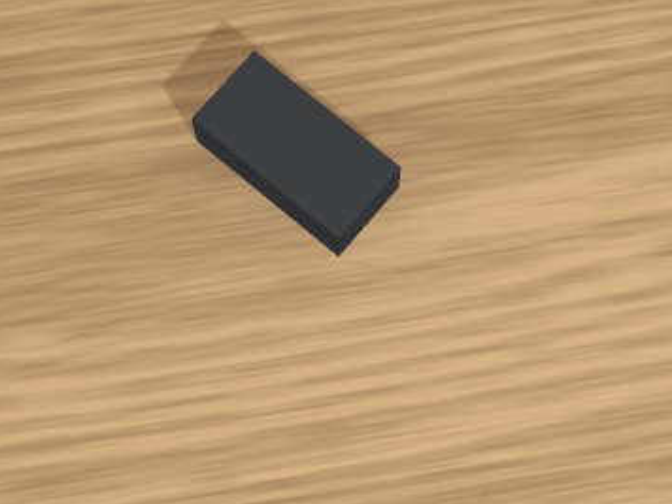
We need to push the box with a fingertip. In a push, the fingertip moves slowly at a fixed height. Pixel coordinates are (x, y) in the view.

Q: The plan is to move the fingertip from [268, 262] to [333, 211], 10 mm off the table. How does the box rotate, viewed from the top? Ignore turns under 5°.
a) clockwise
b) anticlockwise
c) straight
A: b

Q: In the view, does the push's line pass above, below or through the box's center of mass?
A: Below it

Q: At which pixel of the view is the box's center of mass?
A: [296, 153]

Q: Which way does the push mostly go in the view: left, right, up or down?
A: right
